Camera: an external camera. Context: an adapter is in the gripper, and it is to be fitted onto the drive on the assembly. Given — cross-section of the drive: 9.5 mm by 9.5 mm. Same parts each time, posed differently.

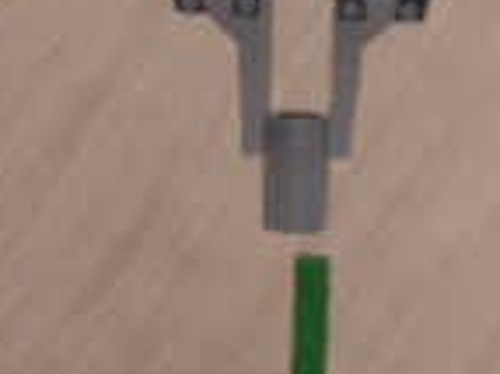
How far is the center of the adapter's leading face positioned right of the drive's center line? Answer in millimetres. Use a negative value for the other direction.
-5.1
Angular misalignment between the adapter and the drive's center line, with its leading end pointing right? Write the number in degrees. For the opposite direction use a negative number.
0
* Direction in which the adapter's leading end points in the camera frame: [-0.04, 0.96, 0.26]
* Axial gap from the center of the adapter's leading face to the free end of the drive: 8.5 mm

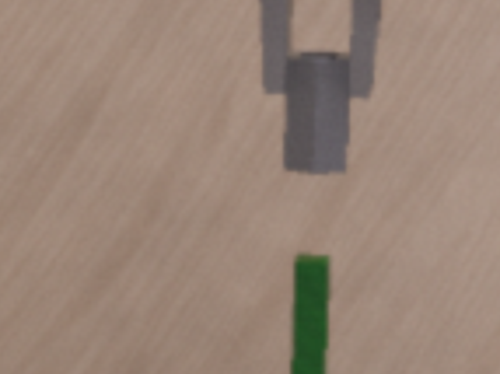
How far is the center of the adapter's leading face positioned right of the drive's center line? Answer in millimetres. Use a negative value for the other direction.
0.0
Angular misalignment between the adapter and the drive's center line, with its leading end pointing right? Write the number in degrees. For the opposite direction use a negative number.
0
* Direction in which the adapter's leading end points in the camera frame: [-0.04, 0.96, 0.26]
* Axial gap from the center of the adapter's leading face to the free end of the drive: 25.0 mm

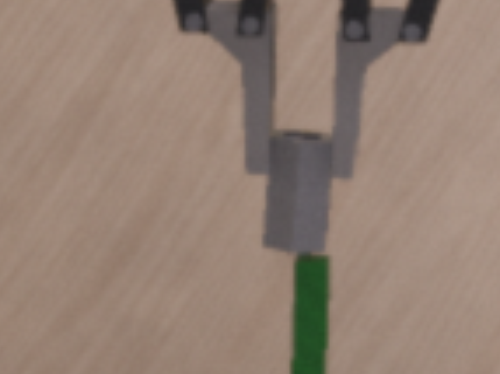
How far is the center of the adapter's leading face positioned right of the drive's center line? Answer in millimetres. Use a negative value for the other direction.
-5.0
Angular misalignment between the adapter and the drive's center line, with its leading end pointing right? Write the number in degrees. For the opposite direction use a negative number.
-3
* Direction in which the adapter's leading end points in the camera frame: [-0.08, 0.96, 0.26]
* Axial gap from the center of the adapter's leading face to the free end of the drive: 3.1 mm

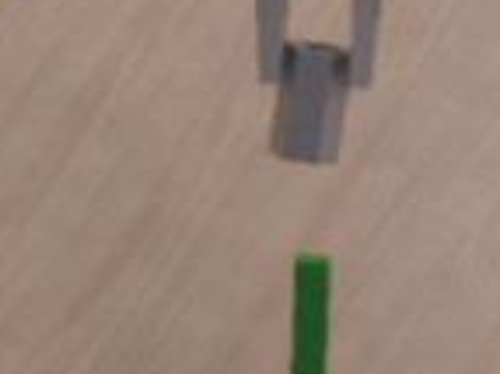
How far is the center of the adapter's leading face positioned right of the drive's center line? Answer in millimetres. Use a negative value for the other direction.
-3.7
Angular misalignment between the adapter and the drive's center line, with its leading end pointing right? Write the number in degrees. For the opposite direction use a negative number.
-7
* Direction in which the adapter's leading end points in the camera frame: [-0.16, 0.95, 0.26]
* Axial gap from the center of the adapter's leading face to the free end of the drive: 26.1 mm

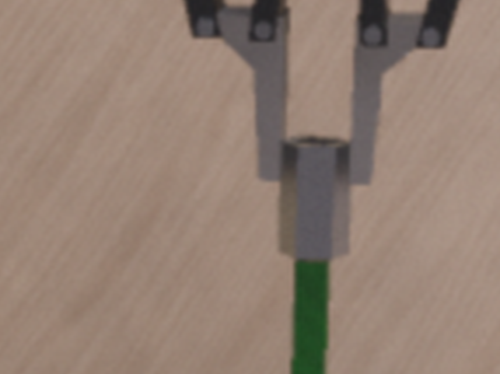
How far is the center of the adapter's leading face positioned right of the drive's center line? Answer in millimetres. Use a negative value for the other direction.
0.1
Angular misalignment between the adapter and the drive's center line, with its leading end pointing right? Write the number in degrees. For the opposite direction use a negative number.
0
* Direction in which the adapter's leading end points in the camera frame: [-0.04, 0.96, 0.26]
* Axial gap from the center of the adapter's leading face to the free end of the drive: 2.5 mm

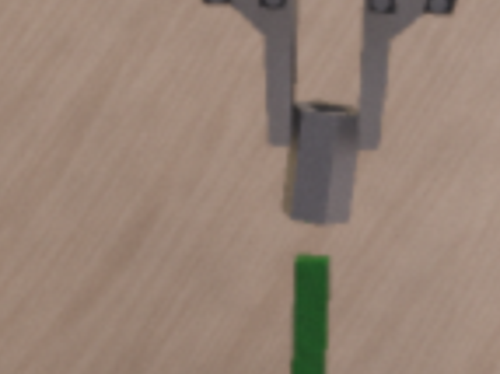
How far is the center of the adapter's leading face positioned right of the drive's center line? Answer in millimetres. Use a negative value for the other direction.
0.3
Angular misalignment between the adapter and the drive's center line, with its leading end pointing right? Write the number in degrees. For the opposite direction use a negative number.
-5
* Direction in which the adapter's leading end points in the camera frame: [-0.12, 0.95, 0.29]
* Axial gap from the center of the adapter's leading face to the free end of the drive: 9.9 mm

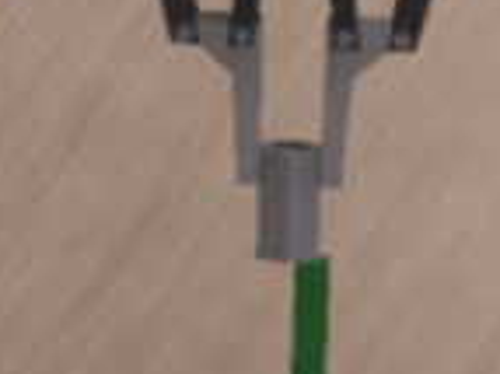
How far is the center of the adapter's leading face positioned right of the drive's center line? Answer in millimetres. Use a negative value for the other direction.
-6.9
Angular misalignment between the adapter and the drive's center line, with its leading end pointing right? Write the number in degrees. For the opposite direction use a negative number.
0
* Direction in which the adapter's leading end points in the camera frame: [-0.04, 0.96, 0.27]
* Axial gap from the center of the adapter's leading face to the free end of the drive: 0.2 mm

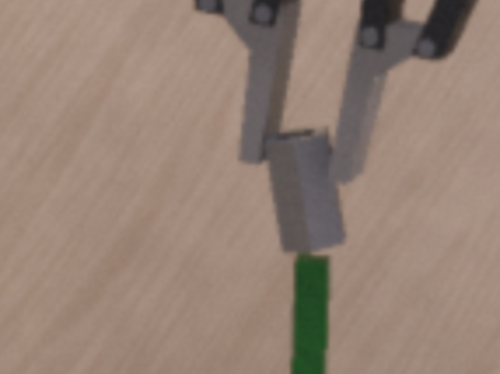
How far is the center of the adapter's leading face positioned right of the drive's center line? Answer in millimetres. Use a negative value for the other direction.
0.3
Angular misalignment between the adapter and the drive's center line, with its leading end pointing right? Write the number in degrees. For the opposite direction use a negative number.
11
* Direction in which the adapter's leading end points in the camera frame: [0.15, 0.95, 0.26]
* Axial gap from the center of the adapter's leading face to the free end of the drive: 4.3 mm
